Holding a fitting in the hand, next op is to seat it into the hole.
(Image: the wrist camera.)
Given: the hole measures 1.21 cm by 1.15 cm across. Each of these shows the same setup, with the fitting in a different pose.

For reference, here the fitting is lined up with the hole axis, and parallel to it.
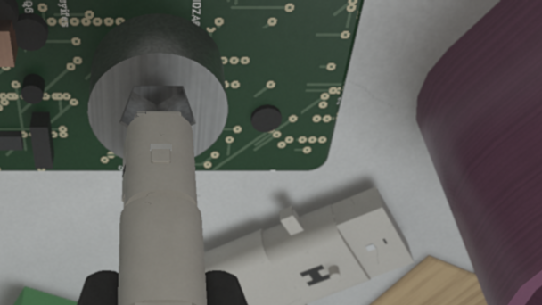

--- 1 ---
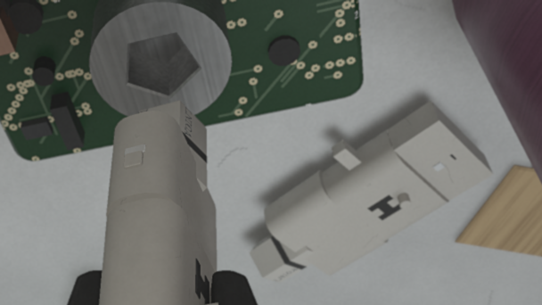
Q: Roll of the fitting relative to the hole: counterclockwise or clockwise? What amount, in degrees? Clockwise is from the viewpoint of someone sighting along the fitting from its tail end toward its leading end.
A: counterclockwise, 6°

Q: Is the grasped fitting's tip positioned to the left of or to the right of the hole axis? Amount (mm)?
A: right, 1.2 mm

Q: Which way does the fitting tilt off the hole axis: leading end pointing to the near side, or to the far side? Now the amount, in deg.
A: near side, 3°

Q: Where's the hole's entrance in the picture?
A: (160,66)

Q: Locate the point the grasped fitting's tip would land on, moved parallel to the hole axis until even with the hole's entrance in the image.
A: (168,90)

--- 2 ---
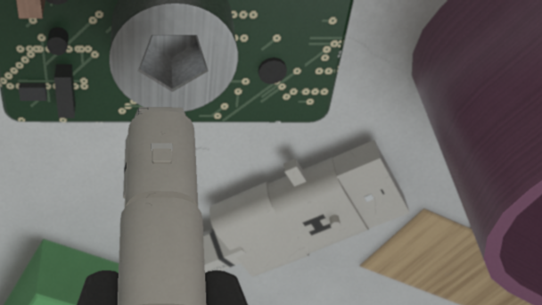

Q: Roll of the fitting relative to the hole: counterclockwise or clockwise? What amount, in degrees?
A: 0°

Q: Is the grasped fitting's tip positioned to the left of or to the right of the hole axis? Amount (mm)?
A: left, 2.5 mm

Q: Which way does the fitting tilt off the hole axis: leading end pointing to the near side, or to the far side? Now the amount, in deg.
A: near side, 1°

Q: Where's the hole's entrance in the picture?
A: (173,61)

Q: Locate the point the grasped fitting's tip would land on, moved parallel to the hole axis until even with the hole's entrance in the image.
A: (159,52)

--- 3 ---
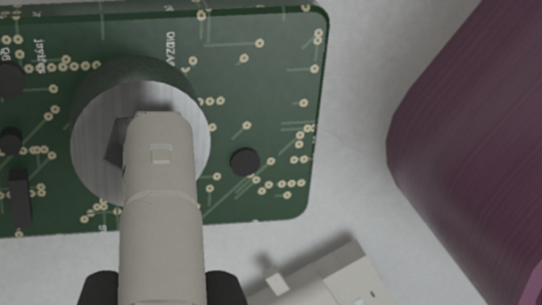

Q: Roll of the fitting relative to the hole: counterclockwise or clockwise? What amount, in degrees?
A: 0°

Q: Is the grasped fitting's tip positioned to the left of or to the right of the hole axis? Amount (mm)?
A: right, 3.2 mm

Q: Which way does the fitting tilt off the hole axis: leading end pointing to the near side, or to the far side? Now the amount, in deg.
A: near side, 12°

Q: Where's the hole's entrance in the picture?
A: (140,147)

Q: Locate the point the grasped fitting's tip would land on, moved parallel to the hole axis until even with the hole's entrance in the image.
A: (157,130)

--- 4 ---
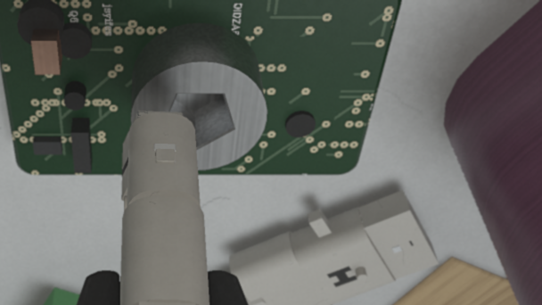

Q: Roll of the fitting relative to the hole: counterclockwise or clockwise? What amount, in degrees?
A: clockwise, 2°

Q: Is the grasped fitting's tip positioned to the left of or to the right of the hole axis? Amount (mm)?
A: left, 6.8 mm

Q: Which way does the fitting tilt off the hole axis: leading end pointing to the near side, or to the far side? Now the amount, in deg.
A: 0°

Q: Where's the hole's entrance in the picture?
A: (198,119)

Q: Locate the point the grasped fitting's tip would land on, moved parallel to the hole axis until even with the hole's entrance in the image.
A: (157,104)

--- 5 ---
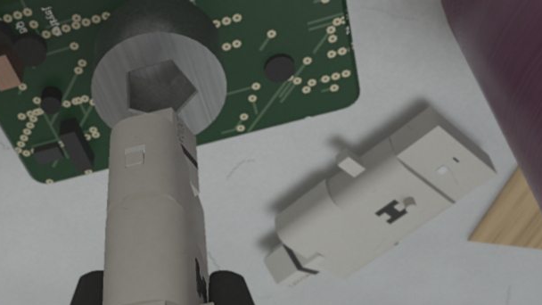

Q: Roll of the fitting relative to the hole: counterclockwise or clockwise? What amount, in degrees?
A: clockwise, 2°

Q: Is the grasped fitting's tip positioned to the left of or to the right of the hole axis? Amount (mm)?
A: left, 0.1 mm

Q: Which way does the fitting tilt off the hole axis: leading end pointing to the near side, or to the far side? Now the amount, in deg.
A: 0°

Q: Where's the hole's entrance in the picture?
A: (158,91)

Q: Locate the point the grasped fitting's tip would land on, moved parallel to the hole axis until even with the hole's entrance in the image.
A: (158,91)

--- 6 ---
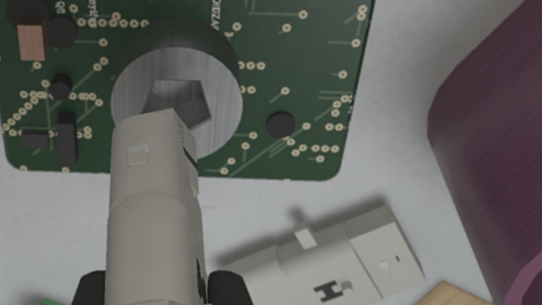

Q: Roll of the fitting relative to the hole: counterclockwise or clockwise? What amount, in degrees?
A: counterclockwise, 14°

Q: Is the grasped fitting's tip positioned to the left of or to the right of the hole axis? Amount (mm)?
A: left, 2.7 mm

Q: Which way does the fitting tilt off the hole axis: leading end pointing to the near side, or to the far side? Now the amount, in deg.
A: near side, 6°

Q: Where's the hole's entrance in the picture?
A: (176,107)

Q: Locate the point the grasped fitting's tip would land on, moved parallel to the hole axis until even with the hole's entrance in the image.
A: (161,93)

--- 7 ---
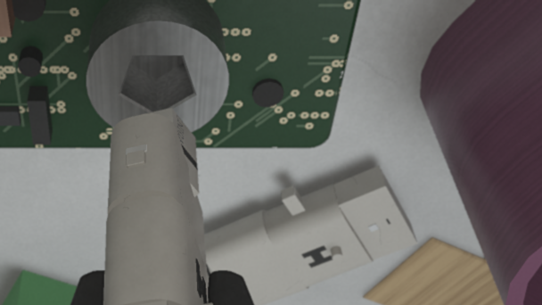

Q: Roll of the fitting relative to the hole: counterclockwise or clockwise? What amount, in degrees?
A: counterclockwise, 16°

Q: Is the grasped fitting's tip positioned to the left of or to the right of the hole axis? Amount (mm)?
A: 0.0 mm

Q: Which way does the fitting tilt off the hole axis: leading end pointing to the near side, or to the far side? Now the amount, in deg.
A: 0°

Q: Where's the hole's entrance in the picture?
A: (157,84)

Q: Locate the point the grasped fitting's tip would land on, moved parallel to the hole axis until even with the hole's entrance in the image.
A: (158,107)
